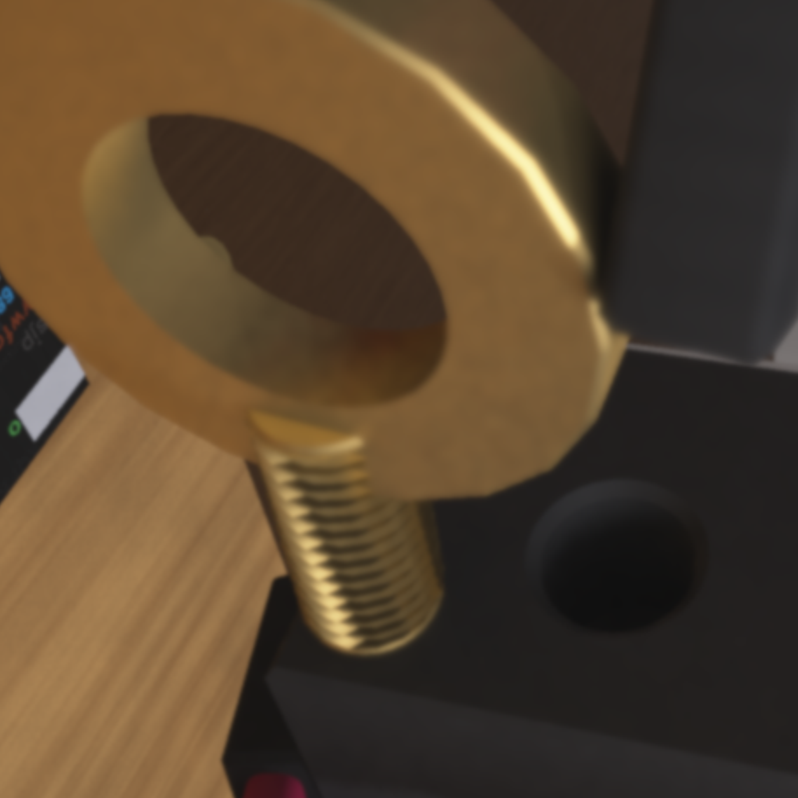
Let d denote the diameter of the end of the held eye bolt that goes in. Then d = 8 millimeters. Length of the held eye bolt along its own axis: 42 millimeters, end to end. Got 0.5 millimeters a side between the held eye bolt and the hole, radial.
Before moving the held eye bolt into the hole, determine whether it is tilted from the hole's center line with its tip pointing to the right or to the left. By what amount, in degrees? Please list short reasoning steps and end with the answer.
Tip at (374, 594)
30 mm back along its center line: (282, 193)
If it were straight, that would be at (230, 184)
The difference has a component of 50.7 px to the right
At about 25.31 px/mm, that's 50.7 / 25.31 = 2.0 mm
Its tail end leans asin(2.0 / 30) = 4° that way, so its tip points to the left
So: Left, 4 deg
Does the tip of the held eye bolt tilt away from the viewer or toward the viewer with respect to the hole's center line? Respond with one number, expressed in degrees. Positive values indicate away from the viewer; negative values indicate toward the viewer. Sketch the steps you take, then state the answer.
If it were straight, the held eye bolt would be seen about 36° from end-on
It's seen about 33° from end-on
Its tail end leans 36 - 33 = 3° toward the viewer, so its tip points away from the viewer
So: 3
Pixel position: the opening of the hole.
(616, 554)
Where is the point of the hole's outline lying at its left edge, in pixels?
(540, 576)
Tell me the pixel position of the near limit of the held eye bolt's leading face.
(384, 655)
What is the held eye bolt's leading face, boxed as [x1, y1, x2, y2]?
[304, 535, 443, 657]
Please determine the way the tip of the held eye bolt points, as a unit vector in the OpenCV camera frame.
[-0.01, 0.74, 0.67]
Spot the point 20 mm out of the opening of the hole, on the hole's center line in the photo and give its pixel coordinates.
(583, 308)
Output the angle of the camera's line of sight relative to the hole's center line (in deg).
35 deg
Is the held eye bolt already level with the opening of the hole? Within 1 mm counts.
Yes
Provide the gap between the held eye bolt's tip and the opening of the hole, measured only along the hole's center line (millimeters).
0.4 mm
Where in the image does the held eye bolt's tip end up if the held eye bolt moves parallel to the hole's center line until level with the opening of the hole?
(375, 598)
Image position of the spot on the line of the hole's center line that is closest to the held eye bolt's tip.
(616, 549)
